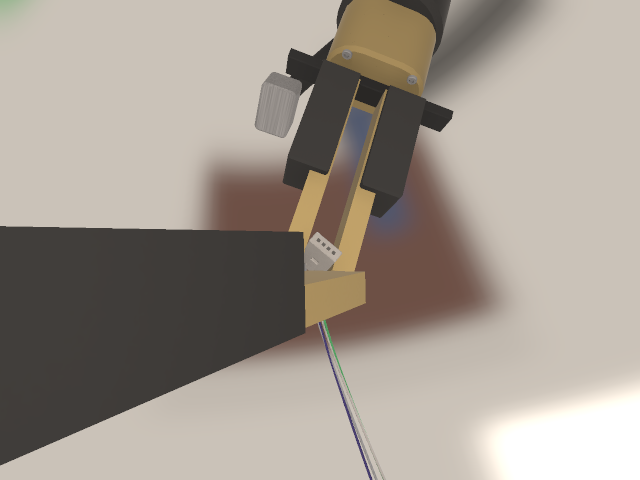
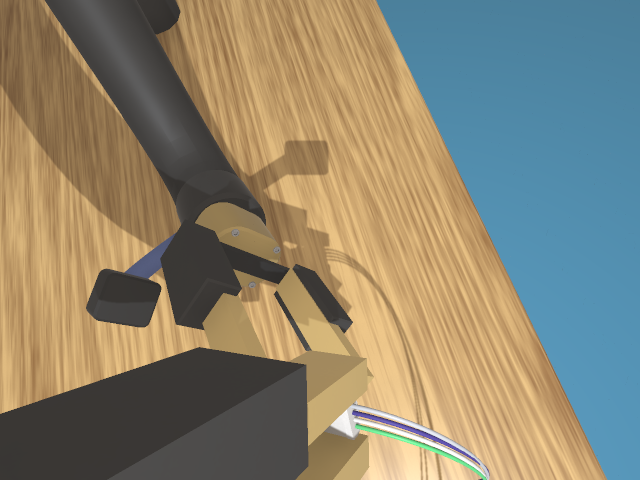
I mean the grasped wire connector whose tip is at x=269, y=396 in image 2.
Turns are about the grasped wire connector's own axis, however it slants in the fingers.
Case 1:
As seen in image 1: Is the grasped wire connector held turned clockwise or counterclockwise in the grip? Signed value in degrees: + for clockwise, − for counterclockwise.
+22
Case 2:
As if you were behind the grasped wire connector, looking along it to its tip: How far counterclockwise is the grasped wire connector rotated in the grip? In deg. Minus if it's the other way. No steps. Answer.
+22
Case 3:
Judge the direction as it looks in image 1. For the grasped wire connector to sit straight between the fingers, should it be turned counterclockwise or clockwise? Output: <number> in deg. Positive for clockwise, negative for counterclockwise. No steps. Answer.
-22
